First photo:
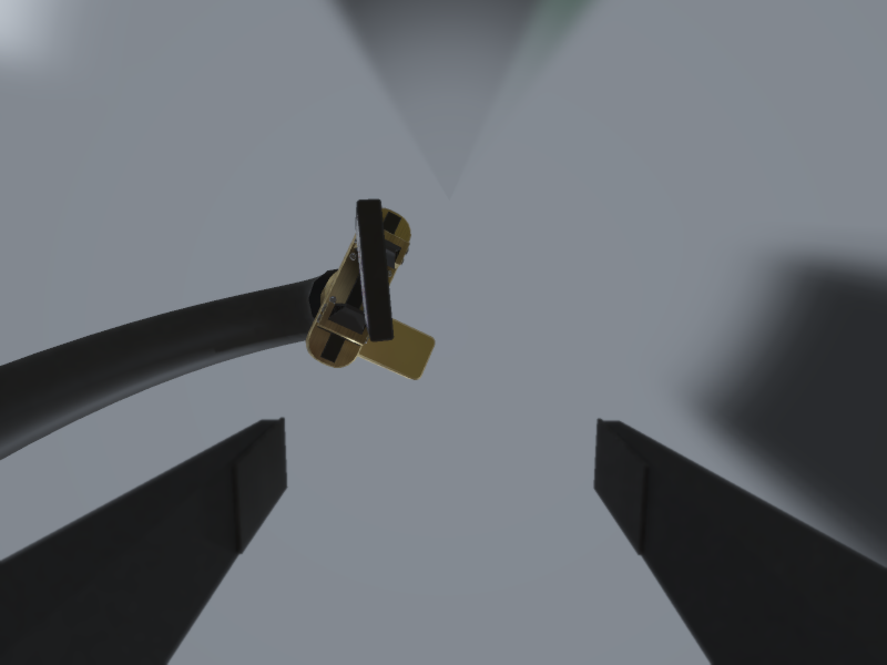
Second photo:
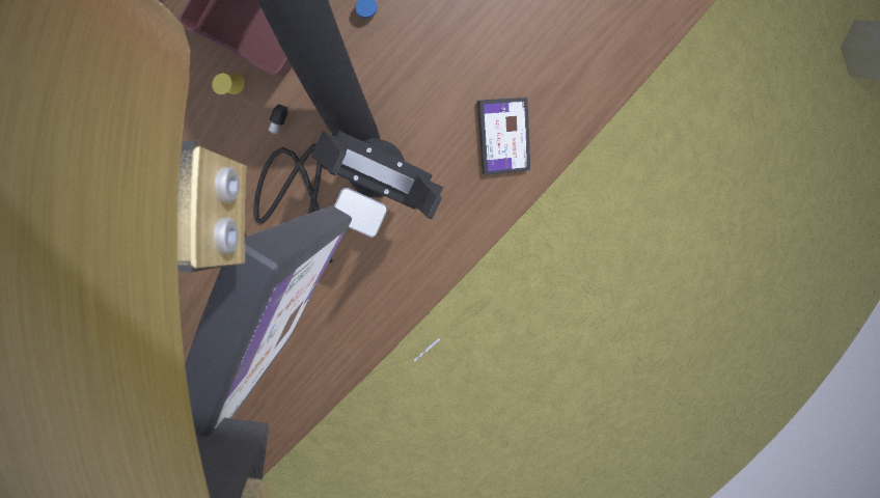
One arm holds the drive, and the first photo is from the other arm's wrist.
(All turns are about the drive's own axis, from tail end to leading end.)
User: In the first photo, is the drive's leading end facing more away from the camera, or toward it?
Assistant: toward
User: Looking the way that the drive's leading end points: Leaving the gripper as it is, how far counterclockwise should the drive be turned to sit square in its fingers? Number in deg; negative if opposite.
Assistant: 30.5
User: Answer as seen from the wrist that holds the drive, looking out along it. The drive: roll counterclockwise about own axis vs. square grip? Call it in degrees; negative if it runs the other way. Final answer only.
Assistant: -30.5
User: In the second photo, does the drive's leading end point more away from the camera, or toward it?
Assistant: away
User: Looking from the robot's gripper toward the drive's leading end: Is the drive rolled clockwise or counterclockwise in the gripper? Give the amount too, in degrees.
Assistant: 30.5 degrees clockwise
